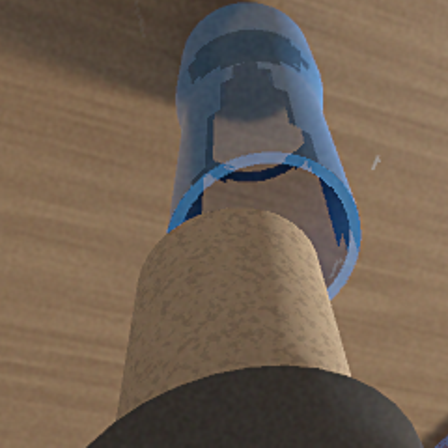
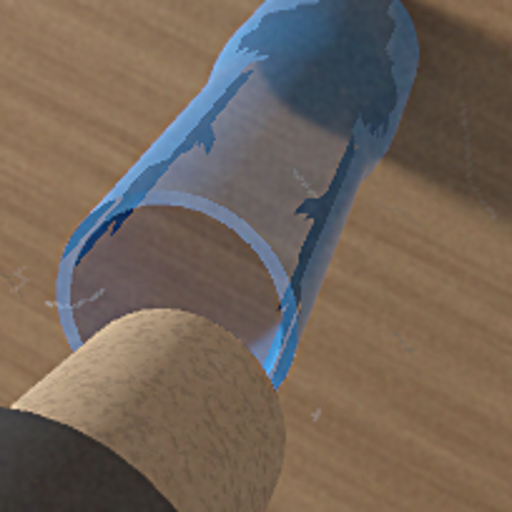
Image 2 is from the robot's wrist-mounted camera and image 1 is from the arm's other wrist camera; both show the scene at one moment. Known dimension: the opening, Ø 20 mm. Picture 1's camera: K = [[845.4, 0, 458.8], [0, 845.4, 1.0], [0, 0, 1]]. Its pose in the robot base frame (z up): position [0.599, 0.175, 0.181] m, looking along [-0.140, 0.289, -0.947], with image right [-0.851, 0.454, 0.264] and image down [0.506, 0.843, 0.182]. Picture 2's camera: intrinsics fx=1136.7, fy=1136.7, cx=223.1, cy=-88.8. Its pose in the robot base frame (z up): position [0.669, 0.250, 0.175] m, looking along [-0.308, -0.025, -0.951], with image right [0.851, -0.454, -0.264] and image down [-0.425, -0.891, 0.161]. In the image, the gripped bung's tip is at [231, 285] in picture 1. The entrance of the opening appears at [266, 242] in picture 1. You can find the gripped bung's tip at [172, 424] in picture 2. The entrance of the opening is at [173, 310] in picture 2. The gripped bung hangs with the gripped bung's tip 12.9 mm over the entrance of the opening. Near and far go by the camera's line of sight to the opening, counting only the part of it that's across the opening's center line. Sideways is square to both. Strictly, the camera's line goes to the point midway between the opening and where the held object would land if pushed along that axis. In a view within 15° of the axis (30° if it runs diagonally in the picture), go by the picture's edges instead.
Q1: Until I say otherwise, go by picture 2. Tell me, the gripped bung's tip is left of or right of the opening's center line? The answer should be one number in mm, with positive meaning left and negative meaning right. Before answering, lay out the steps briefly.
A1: Tip at [172, 424], opening at [173, 310]
Gap along the axis ≈ 12.9 mm
Pushed straight in, it lands at [217, 338]
Its miss has a component of 51.9 px right
Scale that way ≈ 11.36 px/mm
Offset = 51.9 / 11.36 = 4.6 mm
Final answer: -4.6

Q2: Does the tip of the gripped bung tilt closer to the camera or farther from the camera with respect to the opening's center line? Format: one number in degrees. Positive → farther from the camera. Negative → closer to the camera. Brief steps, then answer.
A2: If it were straight, the gripped bung would be seen about 38° from end-on
It's seen about 31° from end-on
Its rear end leans 38 - 31 = 7° closer to the camera, so its tip points farther from the camera
Final answer: +7

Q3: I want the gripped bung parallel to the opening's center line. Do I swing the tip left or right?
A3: left

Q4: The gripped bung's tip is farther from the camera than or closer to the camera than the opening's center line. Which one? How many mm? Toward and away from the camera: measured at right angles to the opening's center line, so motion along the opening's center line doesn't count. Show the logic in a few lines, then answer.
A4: Picture 2: tip at [172, 424], opening at [173, 310]
Picture 1: tip at [231, 285], opening at [266, 242]
Let g be the gap along the axis, d the offset away from picture 2's camera, and s the offset to the right in picture 2
s ≈ 4.6 mm
In picture 2 it looks 7.1 mm out along the axis: 0.55 g + 0.83 d - 0.03 s = 7.1
In picture 1 it looks 3.6 mm out along the axis: 0.44 g - 0.78 d - 0.45 s = 3.6
Solving: g = 13.0 mm, d = 0.1 mm
Final answer: 0.1 mm farther

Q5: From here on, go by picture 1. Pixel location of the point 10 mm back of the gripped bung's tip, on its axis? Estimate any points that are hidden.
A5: [235, 352]

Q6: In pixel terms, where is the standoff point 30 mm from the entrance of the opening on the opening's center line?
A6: [282, 402]

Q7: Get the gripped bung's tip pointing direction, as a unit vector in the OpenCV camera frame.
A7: [-0.28, -0.32, 0.91]

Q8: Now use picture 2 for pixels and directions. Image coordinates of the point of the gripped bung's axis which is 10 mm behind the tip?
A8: [126, 489]

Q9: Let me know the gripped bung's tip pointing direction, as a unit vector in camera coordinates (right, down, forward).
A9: [0.28, -0.02, 0.96]

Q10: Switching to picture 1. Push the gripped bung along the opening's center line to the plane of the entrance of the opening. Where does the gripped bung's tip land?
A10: [230, 230]

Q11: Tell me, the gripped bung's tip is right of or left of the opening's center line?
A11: left

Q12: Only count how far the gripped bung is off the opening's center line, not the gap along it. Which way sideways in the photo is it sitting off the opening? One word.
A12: left

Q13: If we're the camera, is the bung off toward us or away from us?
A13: toward us

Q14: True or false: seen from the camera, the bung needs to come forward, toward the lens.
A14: False
